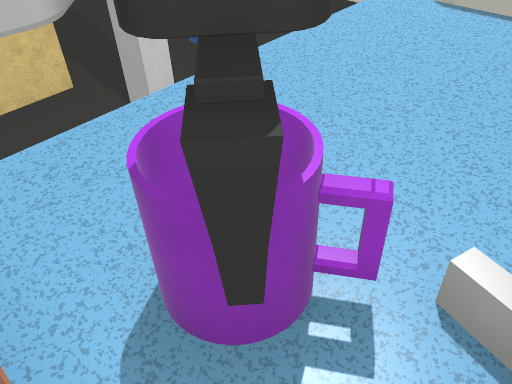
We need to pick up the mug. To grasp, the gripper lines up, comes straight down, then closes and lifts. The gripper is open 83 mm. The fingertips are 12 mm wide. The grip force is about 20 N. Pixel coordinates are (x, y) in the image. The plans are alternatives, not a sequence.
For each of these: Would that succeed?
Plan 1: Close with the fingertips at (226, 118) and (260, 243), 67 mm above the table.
Yes
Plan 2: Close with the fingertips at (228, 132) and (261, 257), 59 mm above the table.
Yes
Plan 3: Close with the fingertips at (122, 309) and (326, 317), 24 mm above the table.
No
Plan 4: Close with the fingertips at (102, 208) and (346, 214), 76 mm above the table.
No
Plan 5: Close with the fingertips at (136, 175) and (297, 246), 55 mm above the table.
Yes
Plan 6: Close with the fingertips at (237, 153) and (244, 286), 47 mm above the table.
Yes
